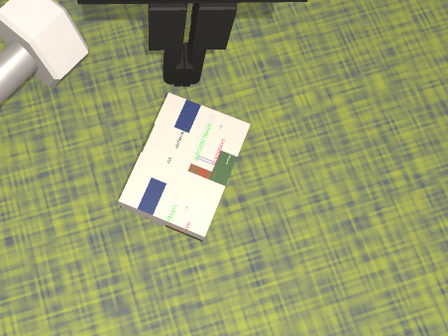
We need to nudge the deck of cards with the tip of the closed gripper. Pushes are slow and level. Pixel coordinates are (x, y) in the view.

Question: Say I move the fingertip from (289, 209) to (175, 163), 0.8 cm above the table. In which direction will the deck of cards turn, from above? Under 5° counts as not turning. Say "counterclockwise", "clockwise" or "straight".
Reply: straight
